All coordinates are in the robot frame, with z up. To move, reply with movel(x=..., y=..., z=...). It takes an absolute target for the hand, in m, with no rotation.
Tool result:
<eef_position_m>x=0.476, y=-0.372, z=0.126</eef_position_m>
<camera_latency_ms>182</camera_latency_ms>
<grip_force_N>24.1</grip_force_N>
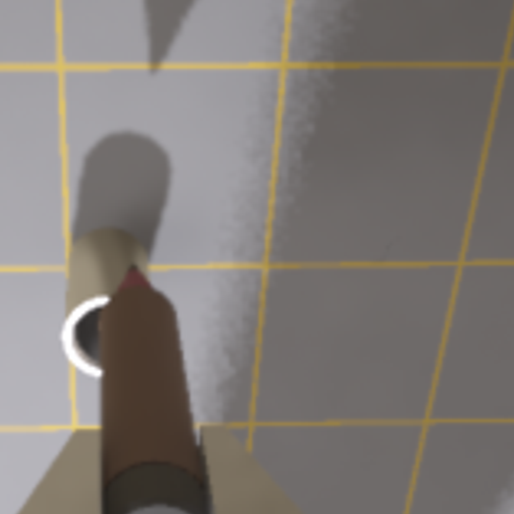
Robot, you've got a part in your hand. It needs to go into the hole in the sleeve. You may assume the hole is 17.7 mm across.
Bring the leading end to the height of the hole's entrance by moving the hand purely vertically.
movel(x=0.476, y=-0.372, z=0.121)

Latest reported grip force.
24.1 N
